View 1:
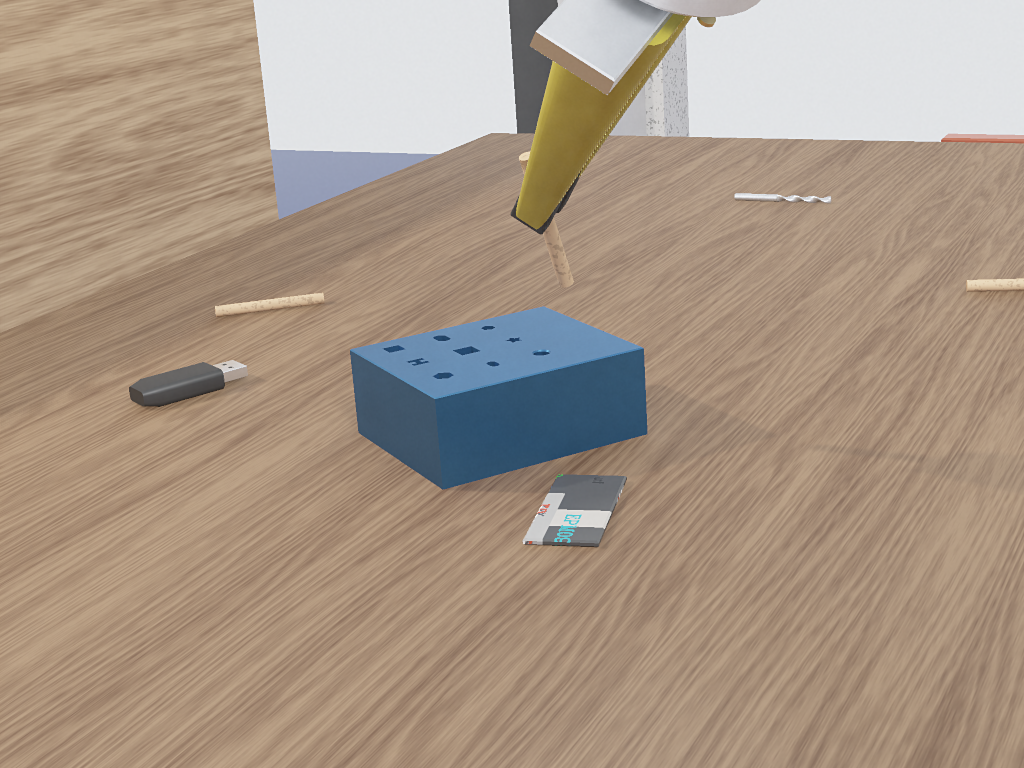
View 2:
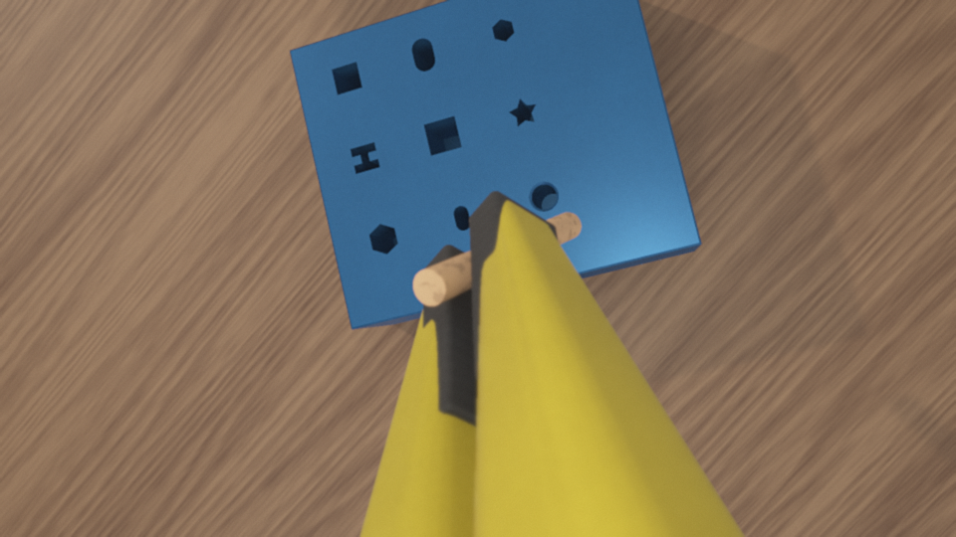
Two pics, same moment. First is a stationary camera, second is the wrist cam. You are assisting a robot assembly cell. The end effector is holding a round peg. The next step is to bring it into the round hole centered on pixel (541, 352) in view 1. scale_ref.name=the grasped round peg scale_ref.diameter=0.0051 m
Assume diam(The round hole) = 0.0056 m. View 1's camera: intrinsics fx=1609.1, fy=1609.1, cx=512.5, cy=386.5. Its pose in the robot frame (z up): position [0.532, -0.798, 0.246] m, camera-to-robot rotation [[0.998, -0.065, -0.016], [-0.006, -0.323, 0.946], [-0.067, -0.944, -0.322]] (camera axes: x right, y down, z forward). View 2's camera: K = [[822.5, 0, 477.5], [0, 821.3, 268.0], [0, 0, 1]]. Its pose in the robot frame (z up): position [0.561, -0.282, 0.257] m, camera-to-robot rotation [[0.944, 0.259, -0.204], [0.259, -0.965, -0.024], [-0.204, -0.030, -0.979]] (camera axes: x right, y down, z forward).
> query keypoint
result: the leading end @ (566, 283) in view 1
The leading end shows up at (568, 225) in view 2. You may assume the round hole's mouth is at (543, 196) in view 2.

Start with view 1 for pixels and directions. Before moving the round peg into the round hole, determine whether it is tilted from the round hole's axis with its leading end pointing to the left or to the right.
right

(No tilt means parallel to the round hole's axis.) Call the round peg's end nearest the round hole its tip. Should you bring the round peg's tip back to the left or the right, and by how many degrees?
The left, 12°

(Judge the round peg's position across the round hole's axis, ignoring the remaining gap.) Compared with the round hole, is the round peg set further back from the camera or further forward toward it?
Further forward

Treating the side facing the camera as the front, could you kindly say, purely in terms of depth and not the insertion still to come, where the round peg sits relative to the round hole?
In front of it

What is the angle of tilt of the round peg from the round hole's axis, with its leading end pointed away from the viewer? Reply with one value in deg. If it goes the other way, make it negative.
+18

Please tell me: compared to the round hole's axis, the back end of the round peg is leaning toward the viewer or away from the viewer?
toward
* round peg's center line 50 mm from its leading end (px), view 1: (526, 157)
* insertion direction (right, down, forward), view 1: [0.07, 0.94, 0.32]
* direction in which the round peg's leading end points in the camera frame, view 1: [0.27, 0.76, 0.58]
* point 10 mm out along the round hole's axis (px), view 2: (537, 191)
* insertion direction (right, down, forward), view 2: [0.20, 0.03, 0.98]
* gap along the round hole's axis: 26 mm
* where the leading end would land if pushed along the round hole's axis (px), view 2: (579, 235)
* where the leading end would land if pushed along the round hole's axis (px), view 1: (570, 356)

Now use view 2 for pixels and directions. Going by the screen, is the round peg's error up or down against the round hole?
The error is down on the screen.

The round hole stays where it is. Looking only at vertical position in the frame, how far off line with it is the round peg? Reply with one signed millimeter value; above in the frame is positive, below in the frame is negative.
-9 mm
